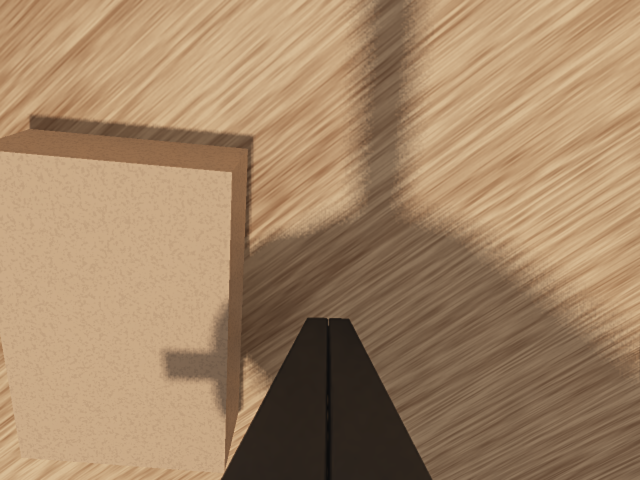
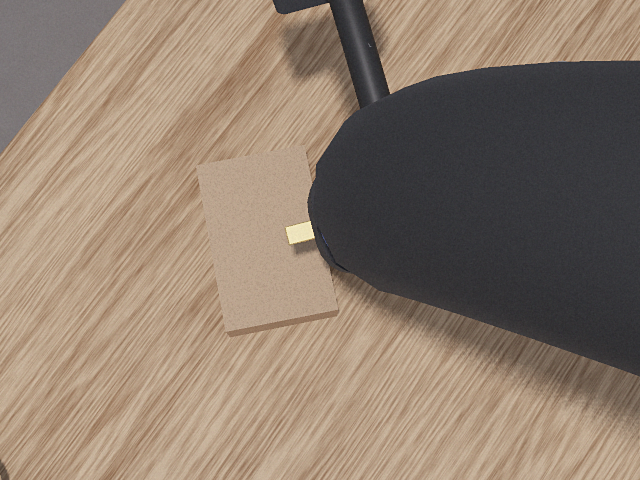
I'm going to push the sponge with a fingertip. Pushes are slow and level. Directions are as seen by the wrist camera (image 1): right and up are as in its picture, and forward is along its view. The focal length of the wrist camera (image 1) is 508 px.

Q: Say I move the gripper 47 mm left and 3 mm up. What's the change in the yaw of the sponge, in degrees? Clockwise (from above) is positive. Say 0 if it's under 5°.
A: 0

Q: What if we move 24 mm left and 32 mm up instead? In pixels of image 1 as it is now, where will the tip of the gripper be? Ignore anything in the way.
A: [246, 218]

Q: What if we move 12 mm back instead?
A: [328, 336]

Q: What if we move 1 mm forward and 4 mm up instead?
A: [327, 315]
